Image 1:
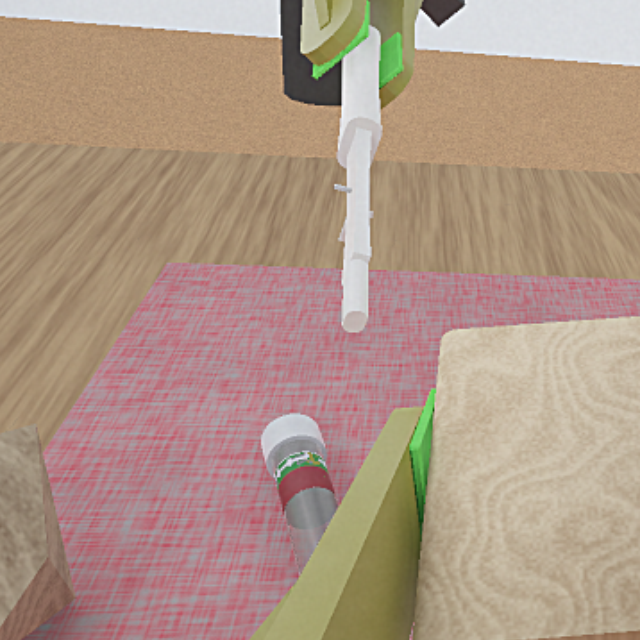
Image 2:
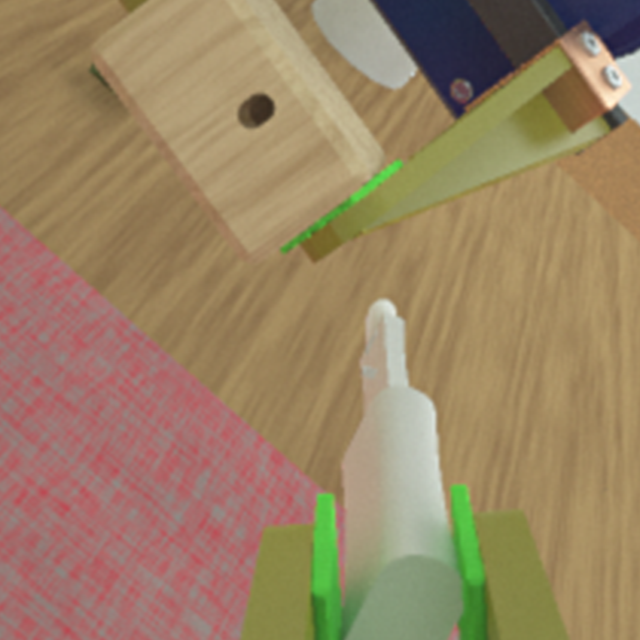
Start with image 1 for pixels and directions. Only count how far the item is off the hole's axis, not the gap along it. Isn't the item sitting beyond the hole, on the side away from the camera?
Yes
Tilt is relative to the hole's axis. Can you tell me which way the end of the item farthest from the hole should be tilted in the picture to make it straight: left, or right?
Right
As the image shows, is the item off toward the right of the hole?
No
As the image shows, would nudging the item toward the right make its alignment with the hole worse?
No
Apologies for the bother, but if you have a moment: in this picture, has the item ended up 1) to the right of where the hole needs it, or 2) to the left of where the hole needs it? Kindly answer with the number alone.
2
